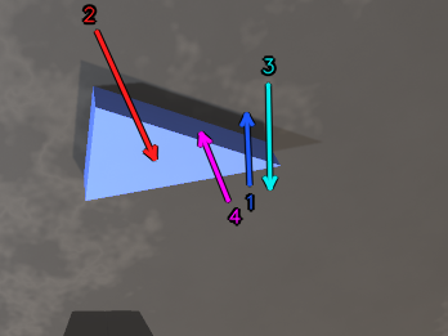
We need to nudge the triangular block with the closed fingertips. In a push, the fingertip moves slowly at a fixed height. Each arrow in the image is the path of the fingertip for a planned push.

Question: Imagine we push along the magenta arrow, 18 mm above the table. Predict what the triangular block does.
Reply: It slides, and turns counterclockwise by about 30° (seen from above).
